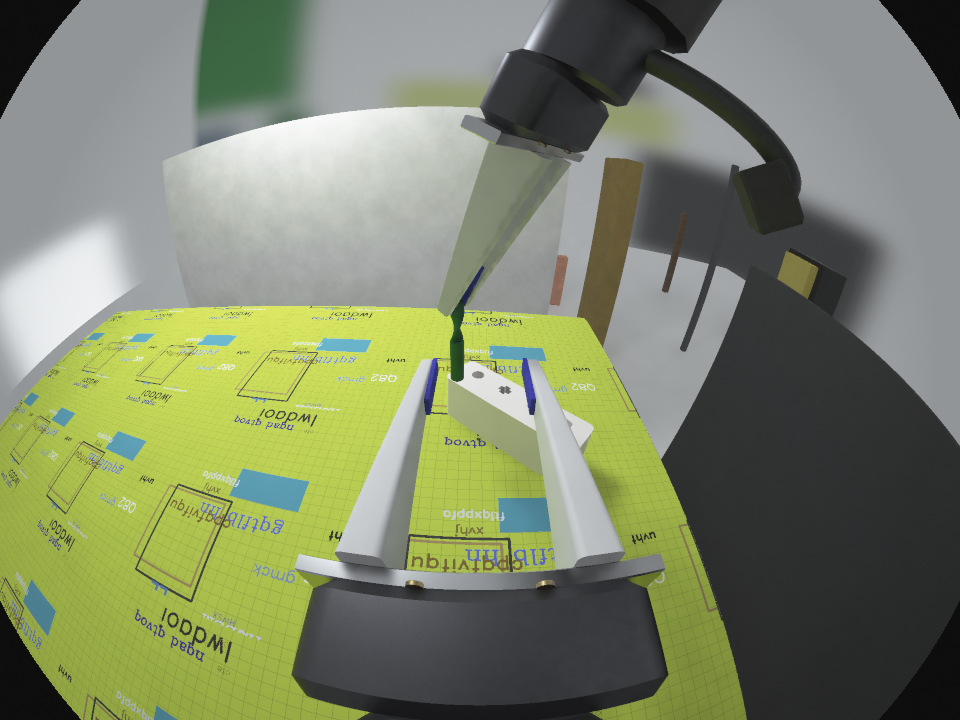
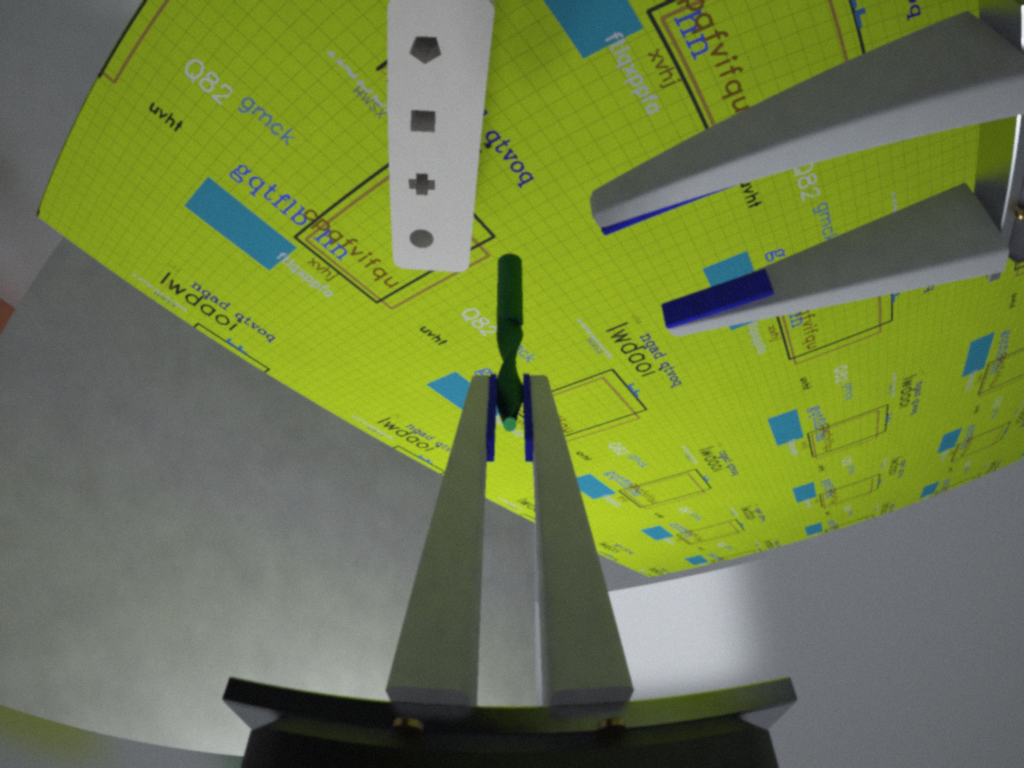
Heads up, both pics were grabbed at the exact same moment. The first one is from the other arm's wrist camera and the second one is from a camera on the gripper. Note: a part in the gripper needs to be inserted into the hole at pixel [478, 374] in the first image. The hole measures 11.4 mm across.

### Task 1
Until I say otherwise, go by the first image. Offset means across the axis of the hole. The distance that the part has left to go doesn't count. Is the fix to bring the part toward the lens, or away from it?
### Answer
Away from the lens, 38 mm.
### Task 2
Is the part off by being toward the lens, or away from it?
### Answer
Toward the lens, 38 mm.
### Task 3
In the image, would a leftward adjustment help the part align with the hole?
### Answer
No
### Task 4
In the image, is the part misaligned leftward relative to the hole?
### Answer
Yes
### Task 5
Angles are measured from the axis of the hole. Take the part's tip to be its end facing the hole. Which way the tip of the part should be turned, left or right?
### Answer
It should be turned to the left.
